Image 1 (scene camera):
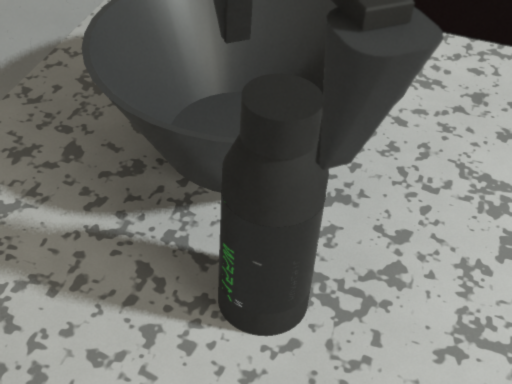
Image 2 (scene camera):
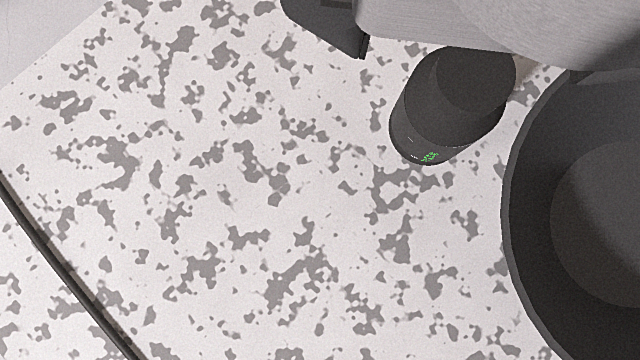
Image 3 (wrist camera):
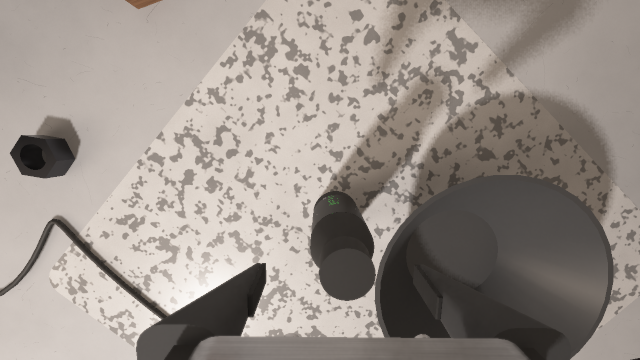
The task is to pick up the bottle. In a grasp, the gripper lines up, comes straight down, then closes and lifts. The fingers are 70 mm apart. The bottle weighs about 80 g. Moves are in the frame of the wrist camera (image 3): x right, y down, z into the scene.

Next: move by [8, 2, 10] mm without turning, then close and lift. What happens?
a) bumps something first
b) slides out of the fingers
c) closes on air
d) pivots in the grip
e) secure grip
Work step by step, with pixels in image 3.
Open fingertips: [285, 269] and [422, 270]
Their height above the table: 102 mm
Way in: clear.
The fingers overlap it by 5 mm from their tips.
Width at the pads: 27 mm
Once gripped, the pads press on it head-on.
Weight: about 80 g
Center of mass: [339, 232], 0 mm horizontally from the middle of where it's gripped
The pads can hold that.
Answer: e

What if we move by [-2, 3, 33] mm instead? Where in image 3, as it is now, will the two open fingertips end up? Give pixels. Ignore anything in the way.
[273, 258] and [390, 259]

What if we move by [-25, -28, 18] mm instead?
[227, 209] and [356, 210]
